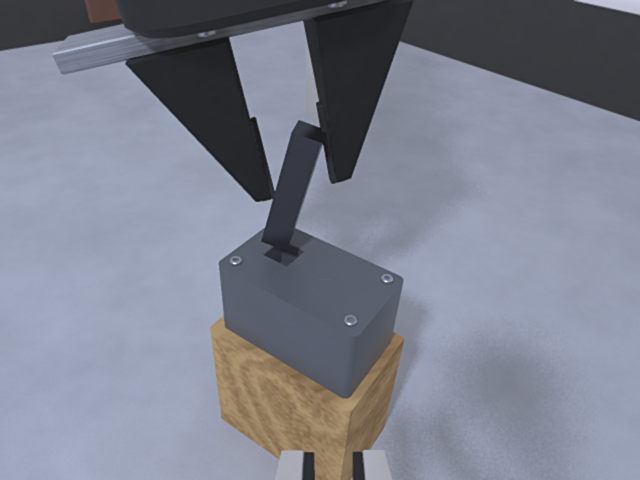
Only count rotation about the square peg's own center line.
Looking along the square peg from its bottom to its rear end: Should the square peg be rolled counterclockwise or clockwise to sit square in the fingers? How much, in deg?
25° clockwise
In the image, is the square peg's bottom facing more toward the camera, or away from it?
away
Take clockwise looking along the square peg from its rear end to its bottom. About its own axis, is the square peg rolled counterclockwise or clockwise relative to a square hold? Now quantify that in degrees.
25° clockwise
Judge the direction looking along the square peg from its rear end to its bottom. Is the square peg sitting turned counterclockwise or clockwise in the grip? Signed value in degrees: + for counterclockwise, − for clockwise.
-25
